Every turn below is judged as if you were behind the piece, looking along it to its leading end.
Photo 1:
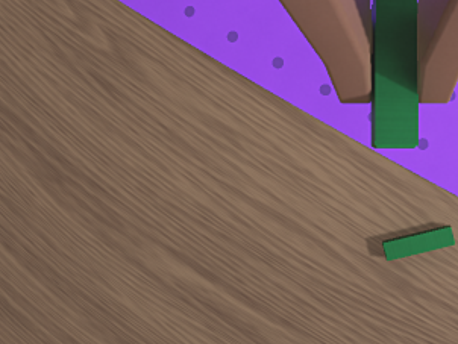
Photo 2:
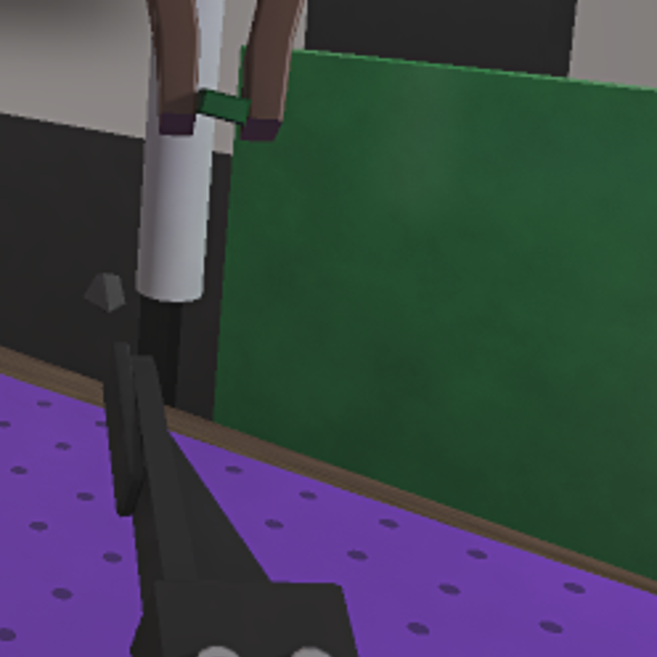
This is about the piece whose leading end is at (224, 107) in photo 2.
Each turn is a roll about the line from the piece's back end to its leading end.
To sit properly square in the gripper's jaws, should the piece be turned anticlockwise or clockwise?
clockwise
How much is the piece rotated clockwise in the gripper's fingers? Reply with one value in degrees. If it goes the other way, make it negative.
-12
